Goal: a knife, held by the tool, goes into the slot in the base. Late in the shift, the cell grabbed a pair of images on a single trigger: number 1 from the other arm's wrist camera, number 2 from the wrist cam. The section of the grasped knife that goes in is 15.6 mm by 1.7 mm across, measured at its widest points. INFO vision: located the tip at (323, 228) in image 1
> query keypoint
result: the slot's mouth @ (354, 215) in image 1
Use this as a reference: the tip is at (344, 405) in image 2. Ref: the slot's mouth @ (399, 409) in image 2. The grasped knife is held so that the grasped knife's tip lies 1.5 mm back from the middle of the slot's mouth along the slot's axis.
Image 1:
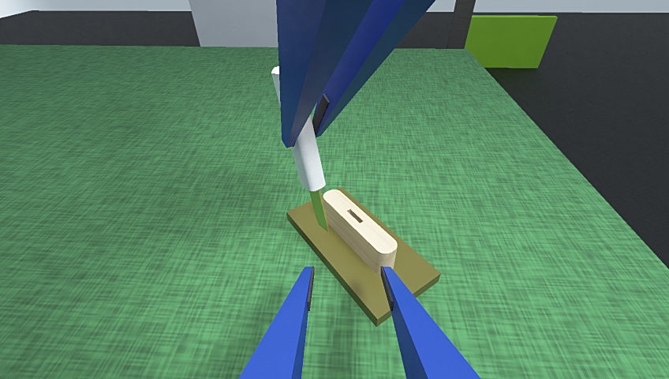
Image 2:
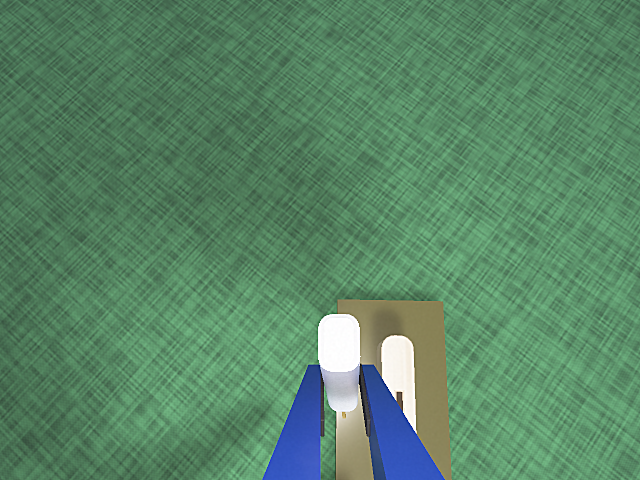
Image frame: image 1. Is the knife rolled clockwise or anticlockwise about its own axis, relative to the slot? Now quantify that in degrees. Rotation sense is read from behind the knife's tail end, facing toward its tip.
1.1 degrees anticlockwise
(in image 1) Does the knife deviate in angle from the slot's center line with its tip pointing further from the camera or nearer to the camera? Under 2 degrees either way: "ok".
Nearer
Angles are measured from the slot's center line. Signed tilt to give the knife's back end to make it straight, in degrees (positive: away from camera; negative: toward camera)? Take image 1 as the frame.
-7.3°
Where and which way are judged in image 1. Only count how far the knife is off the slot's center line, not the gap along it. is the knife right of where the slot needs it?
no
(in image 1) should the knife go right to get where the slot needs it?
yes
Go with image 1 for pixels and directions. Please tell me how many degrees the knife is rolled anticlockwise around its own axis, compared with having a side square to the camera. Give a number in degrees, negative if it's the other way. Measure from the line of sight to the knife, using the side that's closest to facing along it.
25.2
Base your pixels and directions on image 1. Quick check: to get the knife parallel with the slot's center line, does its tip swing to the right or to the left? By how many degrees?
9.5 degrees left
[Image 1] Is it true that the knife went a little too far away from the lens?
No
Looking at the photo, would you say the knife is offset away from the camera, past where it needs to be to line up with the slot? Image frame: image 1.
No
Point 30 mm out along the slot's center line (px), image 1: (356, 186)
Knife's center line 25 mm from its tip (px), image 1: (317, 201)
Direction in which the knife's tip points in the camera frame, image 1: [0.17, 0.84, 0.52]
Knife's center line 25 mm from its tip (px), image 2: (343, 396)
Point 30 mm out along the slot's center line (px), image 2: (409, 411)
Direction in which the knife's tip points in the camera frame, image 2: [0.06, 0.46, 0.89]
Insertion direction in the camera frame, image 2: [0.00, 0.28, 0.96]
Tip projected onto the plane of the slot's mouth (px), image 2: (343, 405)
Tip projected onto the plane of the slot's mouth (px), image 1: (323, 229)
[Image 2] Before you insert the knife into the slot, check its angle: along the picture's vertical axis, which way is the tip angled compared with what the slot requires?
Down
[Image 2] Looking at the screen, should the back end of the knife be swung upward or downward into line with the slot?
downward
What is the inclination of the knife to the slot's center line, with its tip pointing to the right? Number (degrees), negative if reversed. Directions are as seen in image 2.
3.2
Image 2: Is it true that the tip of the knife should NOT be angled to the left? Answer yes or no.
no
